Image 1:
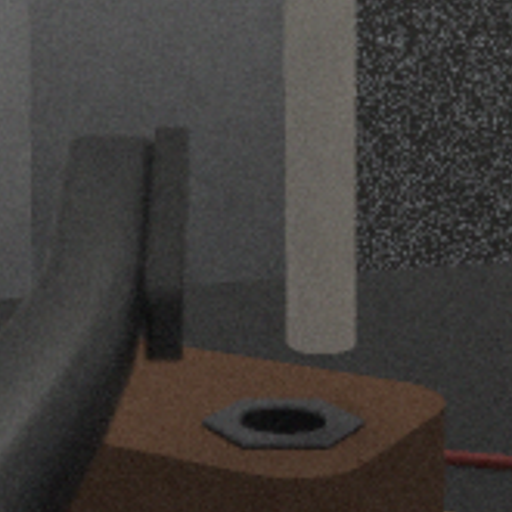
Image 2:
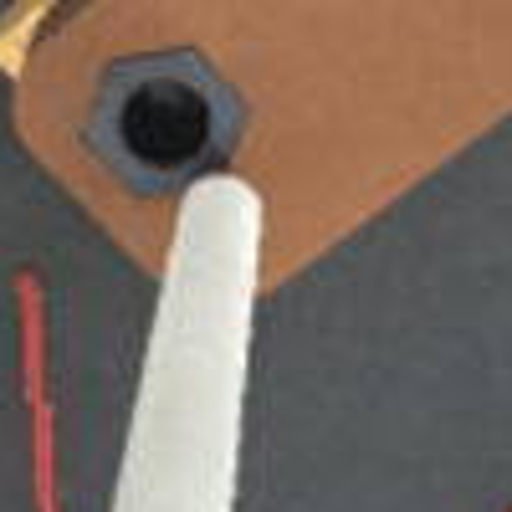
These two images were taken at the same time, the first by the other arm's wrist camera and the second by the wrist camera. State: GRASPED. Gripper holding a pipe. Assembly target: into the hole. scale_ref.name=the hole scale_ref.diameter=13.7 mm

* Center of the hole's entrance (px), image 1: [283, 419]
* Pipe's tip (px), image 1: [321, 342]
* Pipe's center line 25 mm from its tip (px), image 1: [320, 194]
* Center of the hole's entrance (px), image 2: [165, 125]
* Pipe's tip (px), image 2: [220, 212]
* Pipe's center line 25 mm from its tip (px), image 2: [208, 283]
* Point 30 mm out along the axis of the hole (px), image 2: [160, 208]
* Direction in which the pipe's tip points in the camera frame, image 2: [0.15, -0.37, 0.92]
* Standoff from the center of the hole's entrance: 0.95 cm
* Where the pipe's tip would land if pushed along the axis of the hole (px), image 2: [219, 186]
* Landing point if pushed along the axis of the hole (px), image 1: [321, 398]

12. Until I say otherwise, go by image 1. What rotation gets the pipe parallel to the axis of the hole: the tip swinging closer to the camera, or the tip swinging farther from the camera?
Closer

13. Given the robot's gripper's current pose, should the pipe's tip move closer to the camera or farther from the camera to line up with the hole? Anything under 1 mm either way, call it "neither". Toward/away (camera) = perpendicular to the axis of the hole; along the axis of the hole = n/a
Closer

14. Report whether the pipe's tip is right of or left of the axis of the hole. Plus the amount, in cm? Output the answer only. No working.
0.61 cm right

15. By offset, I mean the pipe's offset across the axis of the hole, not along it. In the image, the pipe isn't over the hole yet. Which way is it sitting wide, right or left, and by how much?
Right, 6.1 mm

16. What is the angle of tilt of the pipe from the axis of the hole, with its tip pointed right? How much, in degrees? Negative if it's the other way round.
0.6

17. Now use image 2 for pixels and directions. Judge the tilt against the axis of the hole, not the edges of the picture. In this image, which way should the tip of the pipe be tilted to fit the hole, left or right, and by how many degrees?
Left, 4.2 degrees
